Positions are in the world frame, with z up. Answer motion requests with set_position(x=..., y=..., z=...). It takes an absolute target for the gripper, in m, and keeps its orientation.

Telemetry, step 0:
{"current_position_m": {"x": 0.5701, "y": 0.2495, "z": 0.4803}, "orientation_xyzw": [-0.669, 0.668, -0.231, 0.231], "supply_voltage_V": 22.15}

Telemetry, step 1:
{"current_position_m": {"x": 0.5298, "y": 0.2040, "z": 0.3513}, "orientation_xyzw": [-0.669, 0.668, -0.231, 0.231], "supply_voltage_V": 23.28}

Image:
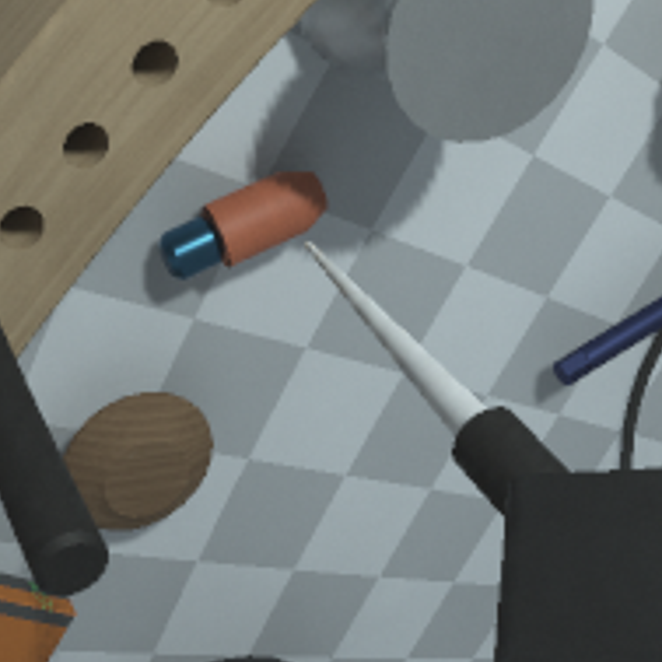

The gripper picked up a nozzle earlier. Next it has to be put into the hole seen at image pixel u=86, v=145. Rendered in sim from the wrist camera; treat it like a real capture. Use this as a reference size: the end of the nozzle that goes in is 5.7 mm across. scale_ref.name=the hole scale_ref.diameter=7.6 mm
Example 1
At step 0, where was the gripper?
{"x": 0.5701, "y": 0.2495, "z": 0.4803}

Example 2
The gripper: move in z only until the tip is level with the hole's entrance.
set_position(x=0.5298, y=0.2040, z=0.3293)

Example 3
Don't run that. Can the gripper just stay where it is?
set_position(x=0.5298, y=0.2040, z=0.3513)
